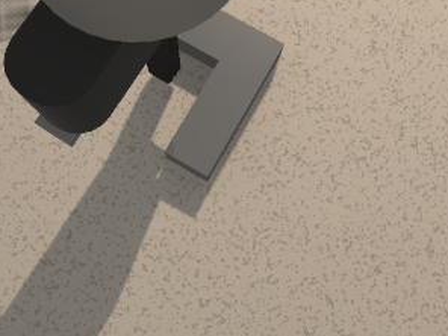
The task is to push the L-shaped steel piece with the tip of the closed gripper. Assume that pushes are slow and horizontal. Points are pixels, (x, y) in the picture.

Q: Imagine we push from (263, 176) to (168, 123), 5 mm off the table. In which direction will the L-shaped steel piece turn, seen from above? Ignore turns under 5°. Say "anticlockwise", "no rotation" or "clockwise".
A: clockwise

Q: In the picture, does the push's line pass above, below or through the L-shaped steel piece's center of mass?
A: Below it

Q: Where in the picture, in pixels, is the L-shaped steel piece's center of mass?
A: (218, 81)
